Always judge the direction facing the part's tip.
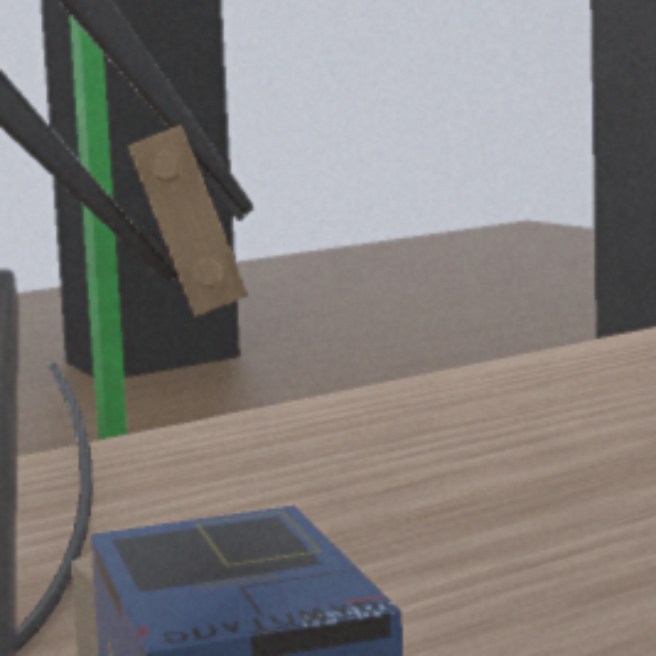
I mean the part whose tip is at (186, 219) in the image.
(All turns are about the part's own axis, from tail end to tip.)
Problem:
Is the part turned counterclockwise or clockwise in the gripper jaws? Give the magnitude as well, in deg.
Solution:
19.4 deg clockwise
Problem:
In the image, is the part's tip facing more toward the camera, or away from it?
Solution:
Toward
